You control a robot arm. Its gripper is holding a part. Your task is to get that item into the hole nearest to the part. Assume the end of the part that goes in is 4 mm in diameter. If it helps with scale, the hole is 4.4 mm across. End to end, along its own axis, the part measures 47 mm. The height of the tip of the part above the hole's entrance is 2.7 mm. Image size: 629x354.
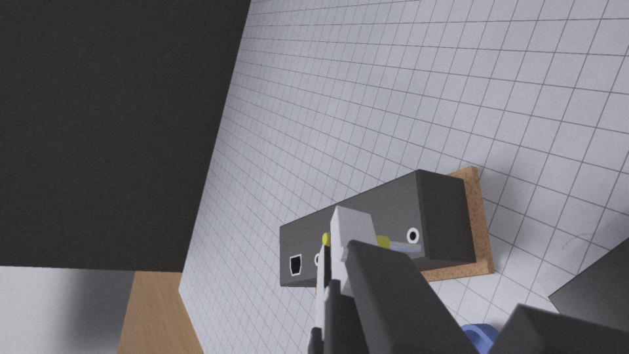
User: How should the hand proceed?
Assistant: Swing the part's rear end 11 degrees toward the viewer, pivoting on its tip. Move the part 5.4 mm toward the top of the picture and 7.3 mm away from the viewer. Then guide it straight in.
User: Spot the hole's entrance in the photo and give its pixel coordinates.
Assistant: (412, 235)
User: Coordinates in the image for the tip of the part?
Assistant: (419, 248)
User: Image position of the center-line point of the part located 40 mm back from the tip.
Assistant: (340, 240)
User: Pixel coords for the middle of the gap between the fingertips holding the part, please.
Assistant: (343, 236)
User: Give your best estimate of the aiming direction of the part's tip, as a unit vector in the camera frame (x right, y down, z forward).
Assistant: [0.92, 0.14, 0.35]
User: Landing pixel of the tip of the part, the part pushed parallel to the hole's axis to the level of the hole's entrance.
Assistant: (423, 248)
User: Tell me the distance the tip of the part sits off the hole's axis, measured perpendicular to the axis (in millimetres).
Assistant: 9.1 mm
